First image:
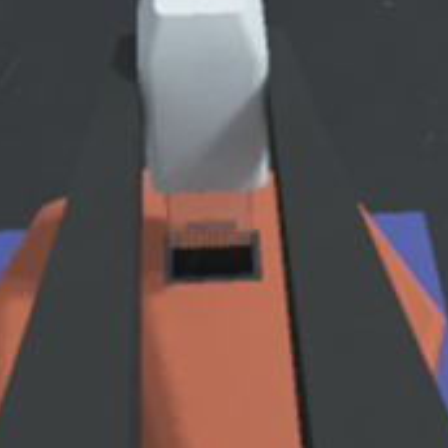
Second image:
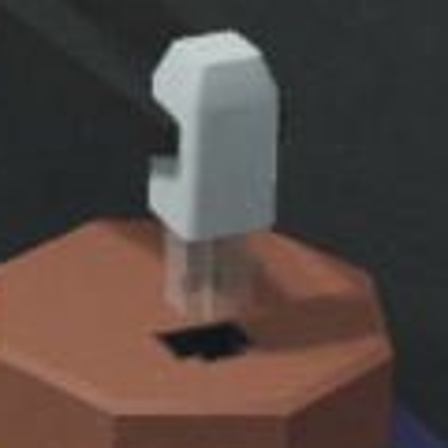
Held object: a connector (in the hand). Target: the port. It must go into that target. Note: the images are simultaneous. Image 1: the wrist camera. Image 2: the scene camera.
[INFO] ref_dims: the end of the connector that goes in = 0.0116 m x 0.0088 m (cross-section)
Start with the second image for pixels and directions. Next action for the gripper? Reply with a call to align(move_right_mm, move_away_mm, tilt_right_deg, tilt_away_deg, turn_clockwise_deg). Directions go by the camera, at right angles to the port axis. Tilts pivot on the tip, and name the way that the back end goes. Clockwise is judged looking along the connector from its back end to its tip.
align(-0.2, -0.1, 0, 0, 0)
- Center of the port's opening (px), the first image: [212, 256]
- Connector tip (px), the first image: [209, 229]
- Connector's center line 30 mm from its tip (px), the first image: [202, 72]
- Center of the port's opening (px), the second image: [205, 339]
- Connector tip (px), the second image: [208, 304]
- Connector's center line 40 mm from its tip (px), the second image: [216, 69]
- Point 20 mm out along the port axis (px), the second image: [209, 224]
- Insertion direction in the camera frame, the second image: [0.01, 0.94, 0.33]
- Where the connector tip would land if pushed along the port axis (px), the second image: [206, 339]
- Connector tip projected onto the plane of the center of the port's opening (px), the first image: [211, 256]
